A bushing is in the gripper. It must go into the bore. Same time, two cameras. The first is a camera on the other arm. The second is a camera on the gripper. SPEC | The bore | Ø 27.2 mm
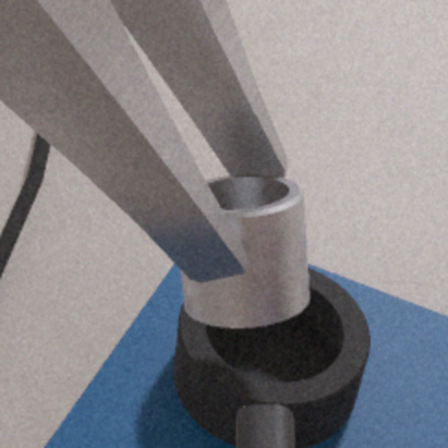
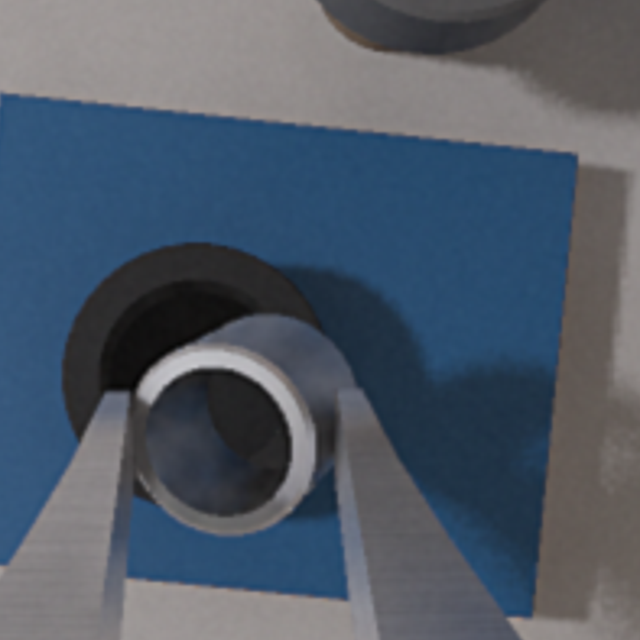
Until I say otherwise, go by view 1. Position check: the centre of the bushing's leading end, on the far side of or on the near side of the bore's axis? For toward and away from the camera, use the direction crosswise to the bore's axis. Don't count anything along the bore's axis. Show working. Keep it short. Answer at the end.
Leading end at (246, 300), bore at (275, 326)
Gap along the axis ≈ 15.6 mm
Pushed straight in, it lands at (237, 357)
Its miss has a component of 36.3 px to the near side
Scale that way ≈ 3.99 px/mm
Offset = 36.3 / 3.99 = 9.1 mm
Final answer: near side
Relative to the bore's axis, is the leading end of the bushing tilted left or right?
right
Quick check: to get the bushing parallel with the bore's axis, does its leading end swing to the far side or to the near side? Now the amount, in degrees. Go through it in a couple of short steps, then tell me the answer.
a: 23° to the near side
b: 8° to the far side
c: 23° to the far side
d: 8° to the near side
If it were straight, the bushing would be seen about 43° from end-on
It's seen about 66° from end-on
Its tail end leans 66 - 43 = 23° to the far side, so its leading end points to the near side
Final answer: c
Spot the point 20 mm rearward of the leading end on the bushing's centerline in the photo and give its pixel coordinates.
(239, 194)
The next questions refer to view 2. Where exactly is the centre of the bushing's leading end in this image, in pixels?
(271, 402)
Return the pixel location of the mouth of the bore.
(196, 376)
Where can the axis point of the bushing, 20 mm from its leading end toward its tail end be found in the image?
(218, 442)
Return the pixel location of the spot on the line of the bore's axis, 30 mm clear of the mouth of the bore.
(188, 357)
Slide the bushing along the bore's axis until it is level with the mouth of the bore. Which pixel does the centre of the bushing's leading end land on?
(268, 408)
